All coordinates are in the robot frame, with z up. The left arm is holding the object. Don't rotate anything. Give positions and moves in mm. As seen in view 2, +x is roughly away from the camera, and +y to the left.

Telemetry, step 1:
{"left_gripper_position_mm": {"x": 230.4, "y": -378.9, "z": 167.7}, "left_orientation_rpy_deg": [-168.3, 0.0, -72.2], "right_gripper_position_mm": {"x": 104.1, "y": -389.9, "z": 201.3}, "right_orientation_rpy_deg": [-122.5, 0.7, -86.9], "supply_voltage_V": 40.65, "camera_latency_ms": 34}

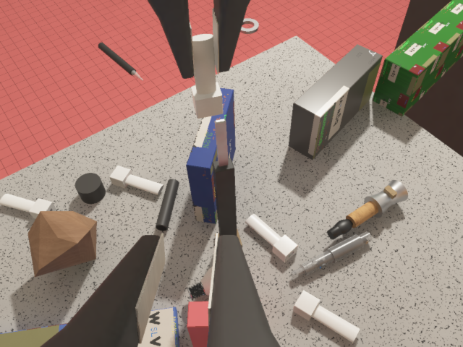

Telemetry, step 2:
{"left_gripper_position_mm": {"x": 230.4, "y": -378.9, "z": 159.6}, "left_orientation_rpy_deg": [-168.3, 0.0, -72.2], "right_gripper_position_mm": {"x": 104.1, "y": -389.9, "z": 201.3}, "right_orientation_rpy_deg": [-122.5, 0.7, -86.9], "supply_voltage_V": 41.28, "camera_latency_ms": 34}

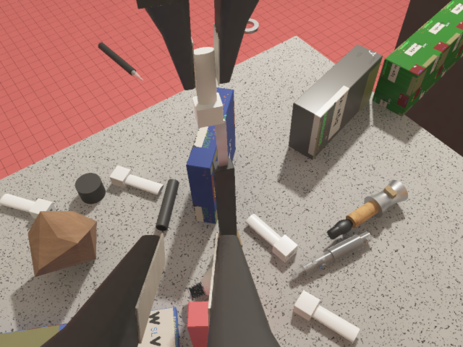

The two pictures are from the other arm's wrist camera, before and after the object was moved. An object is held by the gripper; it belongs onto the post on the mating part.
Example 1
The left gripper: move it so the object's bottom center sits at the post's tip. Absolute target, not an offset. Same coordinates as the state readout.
{"x": 229.6, "y": -385.8, "z": 159.5}

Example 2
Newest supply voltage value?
41.28 V
